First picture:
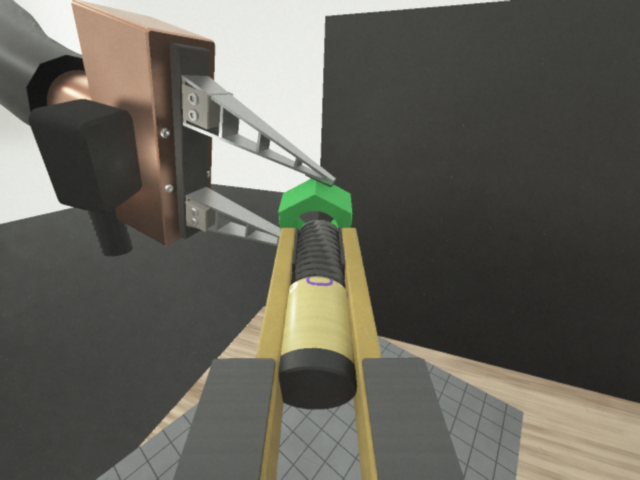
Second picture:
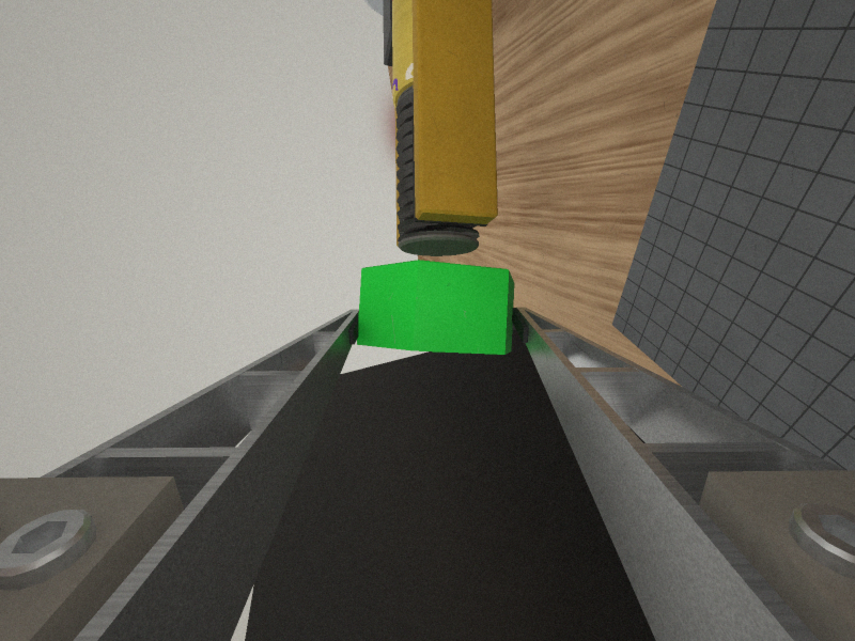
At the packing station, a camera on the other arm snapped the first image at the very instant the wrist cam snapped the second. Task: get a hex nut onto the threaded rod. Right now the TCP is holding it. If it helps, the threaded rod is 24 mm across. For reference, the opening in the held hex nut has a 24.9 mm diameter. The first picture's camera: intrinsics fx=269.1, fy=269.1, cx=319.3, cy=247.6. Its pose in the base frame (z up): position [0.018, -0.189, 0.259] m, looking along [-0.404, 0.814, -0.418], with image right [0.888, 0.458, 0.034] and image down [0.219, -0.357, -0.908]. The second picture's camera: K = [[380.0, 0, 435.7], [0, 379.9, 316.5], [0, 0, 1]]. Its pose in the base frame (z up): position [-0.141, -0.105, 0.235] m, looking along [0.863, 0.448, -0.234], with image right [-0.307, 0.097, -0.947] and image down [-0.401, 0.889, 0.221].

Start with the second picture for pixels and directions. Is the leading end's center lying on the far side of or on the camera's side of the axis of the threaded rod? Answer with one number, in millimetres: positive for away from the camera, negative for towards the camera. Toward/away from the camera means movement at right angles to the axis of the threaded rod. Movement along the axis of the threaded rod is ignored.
-2
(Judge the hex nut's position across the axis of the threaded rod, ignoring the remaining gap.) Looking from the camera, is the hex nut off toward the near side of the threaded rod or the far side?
Near side
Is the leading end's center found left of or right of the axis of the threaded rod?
right
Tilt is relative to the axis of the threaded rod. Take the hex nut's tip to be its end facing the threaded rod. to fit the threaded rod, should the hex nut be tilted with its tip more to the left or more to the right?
left
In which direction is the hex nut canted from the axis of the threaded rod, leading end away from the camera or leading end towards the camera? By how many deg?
0 degrees
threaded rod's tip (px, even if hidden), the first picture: x=319, y=238
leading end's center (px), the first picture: x=315, y=230
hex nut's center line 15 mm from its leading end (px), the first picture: x=316, y=214
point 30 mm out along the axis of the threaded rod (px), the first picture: x=320, y=209
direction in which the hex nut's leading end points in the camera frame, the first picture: [-0.03, 0.66, -0.75]
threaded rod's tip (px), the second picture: x=438, y=248
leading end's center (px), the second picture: x=442, y=275
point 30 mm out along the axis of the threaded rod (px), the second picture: x=439, y=353
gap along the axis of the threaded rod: 8 mm
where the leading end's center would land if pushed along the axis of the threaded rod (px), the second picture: x=441, y=247
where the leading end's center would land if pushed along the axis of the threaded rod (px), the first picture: x=314, y=238
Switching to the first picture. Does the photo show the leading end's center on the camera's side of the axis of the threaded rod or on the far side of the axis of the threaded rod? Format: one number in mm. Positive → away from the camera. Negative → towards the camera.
0
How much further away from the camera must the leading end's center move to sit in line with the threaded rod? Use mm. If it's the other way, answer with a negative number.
0
